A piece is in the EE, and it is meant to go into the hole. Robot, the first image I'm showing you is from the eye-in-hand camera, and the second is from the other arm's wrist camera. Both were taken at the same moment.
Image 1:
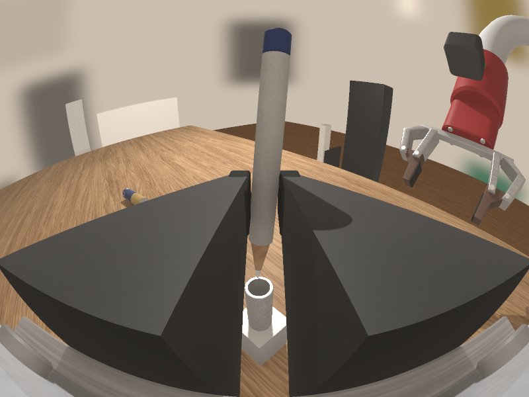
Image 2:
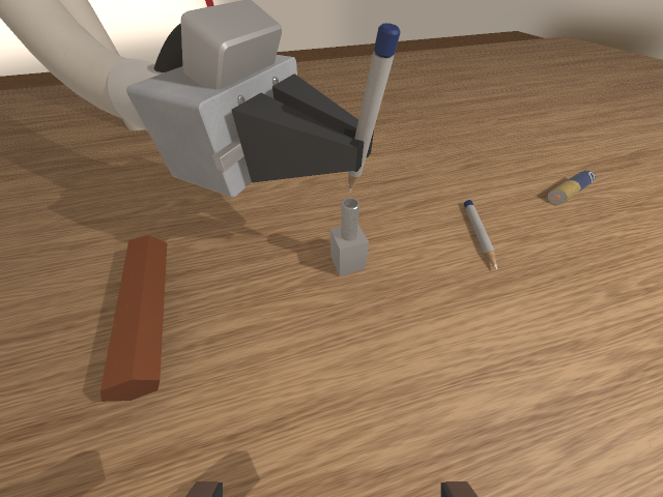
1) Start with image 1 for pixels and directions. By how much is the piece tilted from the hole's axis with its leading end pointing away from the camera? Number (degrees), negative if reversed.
-10

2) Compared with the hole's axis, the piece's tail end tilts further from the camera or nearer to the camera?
further

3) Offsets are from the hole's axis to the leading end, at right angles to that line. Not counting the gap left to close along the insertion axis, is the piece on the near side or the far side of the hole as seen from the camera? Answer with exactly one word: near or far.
near

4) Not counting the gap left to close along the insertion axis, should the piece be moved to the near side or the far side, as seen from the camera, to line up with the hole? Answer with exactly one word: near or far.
far

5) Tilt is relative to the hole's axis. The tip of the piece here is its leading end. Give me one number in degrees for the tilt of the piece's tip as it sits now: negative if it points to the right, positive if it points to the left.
+5°

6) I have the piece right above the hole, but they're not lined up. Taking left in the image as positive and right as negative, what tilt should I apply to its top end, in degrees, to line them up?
5°
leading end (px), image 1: (257, 277)
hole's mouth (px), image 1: (258, 287)
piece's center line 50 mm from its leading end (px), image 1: (267, 155)
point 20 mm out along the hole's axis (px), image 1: (258, 256)
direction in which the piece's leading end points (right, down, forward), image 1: [-0.08, 0.94, 0.32]
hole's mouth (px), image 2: (350, 203)
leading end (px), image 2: (349, 192)
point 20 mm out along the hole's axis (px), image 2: (351, 179)
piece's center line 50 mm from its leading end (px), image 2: (365, 127)
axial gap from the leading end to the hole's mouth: 8.8 mm
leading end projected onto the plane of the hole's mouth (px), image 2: (349, 202)
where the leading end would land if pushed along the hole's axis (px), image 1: (258, 289)
